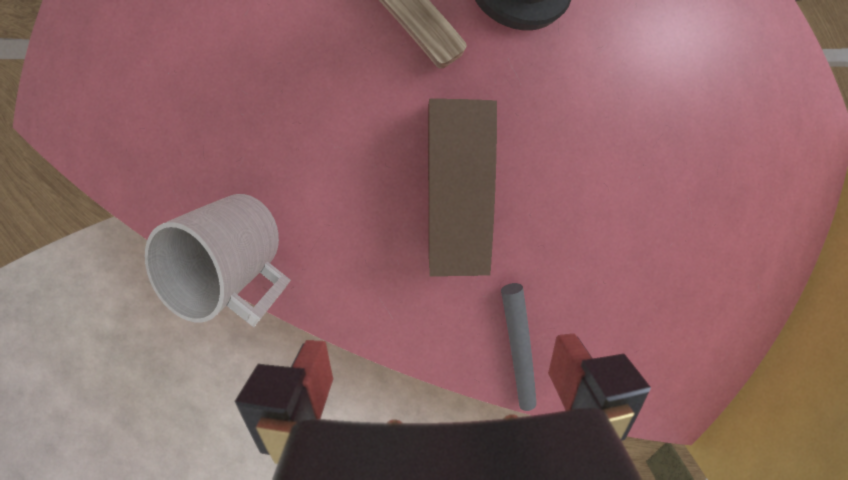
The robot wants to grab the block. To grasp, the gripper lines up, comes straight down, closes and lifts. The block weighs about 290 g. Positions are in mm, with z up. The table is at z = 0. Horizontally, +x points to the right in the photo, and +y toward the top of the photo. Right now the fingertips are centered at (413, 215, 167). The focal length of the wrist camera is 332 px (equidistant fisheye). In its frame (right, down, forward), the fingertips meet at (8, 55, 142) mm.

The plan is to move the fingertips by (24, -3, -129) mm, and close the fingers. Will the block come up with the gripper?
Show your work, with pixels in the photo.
Open fingertips: (399, 263) and (524, 260)
Their height above the table: 38 mm
Way in: clear.
The fingers overlap it by 14 mm from their tips.
Width at the pads: 47 mm
Once gripped, the pads press on it head-on.
Weight: about 290 g
Center of mass: (458, 185), 60 mm horizontally from the middle of where it's gripped
The pads can hold that.
Answer: Yes
